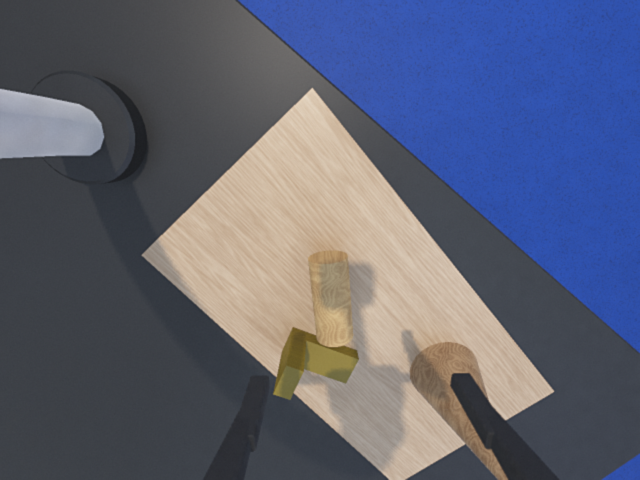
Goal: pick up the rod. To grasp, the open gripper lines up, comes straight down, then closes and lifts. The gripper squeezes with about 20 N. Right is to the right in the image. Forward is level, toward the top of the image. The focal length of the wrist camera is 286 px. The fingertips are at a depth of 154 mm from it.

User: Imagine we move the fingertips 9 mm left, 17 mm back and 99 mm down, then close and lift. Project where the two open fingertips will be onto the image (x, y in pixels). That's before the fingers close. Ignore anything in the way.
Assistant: (280, 313) and (389, 312)

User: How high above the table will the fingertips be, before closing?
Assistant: 48 mm

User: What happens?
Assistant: The fingers miss it, and close on air.
